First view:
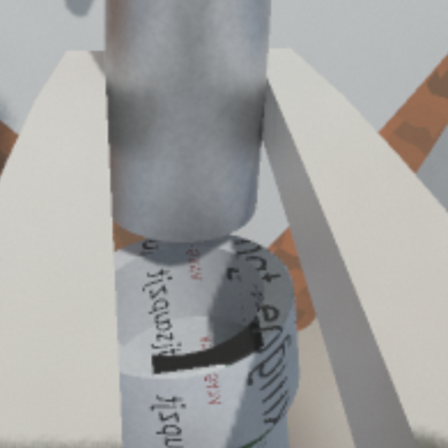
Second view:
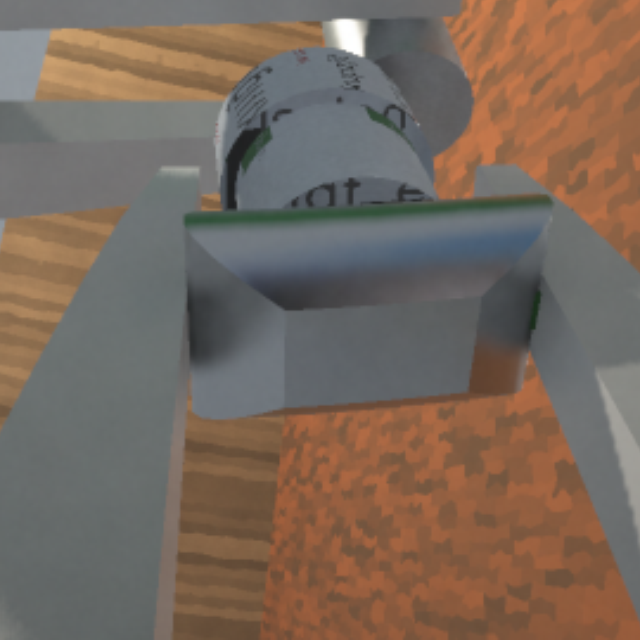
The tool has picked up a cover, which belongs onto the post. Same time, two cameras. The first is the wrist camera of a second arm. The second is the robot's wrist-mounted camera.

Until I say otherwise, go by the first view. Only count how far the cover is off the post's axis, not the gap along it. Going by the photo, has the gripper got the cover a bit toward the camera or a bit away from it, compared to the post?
A bit toward the camera, 12.8 mm.

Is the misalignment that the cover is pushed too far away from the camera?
No

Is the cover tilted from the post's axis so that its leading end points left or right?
left

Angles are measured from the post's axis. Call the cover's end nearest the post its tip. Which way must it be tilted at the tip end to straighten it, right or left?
right

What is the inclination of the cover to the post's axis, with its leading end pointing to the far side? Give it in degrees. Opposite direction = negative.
-4
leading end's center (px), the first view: (179, 296)
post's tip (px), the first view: (179, 200)
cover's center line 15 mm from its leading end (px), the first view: (193, 390)
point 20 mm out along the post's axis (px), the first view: (172, 331)
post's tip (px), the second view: (406, 110)
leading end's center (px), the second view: (313, 137)
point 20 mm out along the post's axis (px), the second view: (434, 205)
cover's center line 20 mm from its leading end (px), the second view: (338, 217)
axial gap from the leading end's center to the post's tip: 4.8 mm
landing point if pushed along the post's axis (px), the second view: (310, 116)
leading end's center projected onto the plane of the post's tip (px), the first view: (181, 261)

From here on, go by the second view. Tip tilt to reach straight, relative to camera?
9° toward the camera.

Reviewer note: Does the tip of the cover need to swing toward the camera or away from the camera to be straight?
The tip needs to swing 9° toward the camera.
